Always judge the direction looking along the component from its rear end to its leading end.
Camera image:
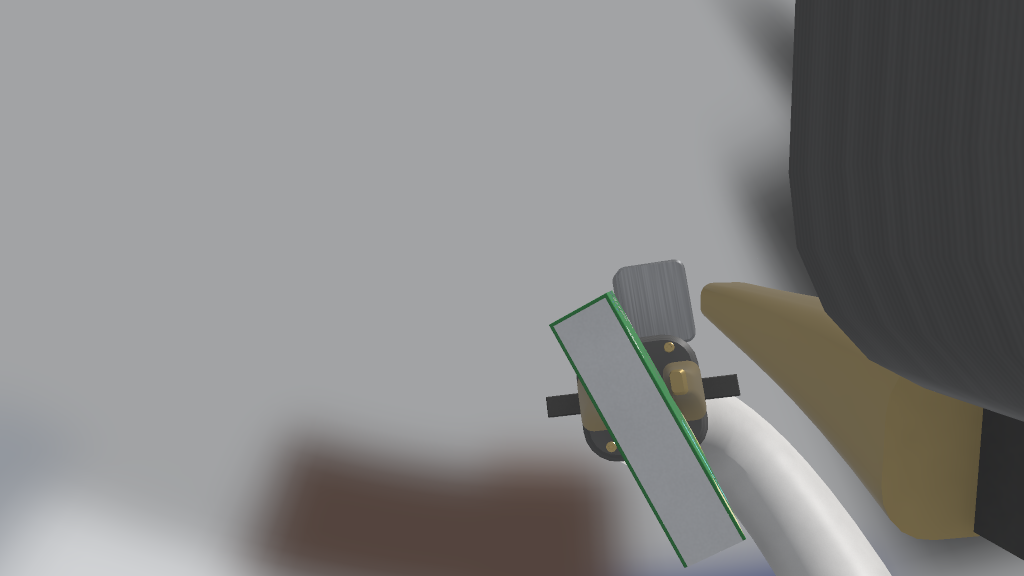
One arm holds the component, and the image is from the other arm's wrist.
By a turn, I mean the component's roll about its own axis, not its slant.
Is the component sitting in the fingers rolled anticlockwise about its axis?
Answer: no
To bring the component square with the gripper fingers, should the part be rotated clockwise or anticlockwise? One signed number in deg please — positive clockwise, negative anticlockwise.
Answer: -21
